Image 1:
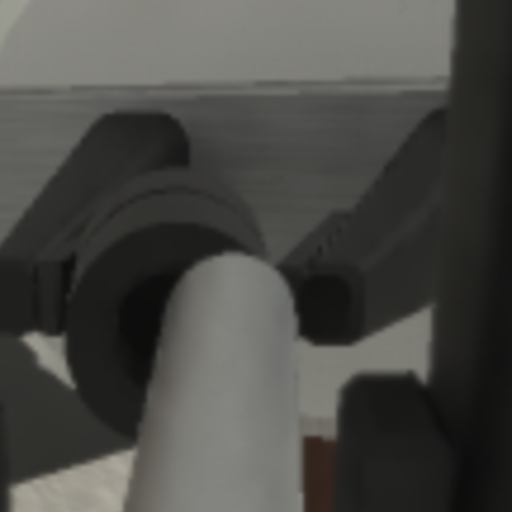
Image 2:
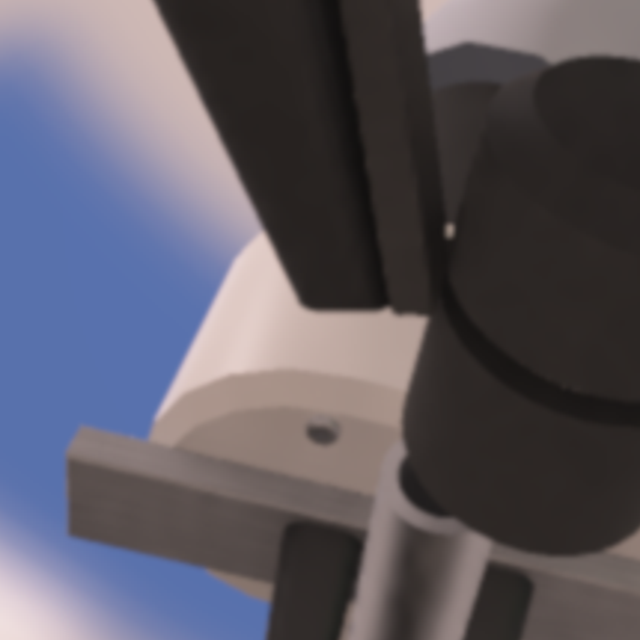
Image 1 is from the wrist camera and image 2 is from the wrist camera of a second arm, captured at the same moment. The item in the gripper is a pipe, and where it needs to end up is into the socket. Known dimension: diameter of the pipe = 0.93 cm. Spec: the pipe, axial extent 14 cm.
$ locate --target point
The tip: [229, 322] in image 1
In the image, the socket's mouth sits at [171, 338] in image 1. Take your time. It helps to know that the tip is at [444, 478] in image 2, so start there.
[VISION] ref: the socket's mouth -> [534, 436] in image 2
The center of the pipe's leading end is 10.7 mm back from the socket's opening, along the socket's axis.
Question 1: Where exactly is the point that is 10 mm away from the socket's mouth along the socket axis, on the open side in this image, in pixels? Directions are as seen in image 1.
[172, 374]

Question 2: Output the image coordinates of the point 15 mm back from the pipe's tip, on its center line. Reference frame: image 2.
[415, 594]

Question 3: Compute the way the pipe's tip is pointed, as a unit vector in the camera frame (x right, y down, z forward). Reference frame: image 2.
[0.18, -0.79, -0.58]

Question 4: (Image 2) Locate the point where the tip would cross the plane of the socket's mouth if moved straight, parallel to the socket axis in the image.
[478, 379]

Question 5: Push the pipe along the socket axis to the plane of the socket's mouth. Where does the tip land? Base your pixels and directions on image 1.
[224, 286]

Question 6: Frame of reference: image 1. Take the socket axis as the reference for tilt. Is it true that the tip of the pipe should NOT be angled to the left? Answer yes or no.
no

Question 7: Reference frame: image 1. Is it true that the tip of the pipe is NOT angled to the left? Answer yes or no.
yes

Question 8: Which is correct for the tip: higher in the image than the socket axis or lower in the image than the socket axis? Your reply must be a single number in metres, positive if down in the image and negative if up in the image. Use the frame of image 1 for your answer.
-0.0040

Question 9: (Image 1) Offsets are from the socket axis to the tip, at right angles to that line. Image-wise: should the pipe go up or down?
Down
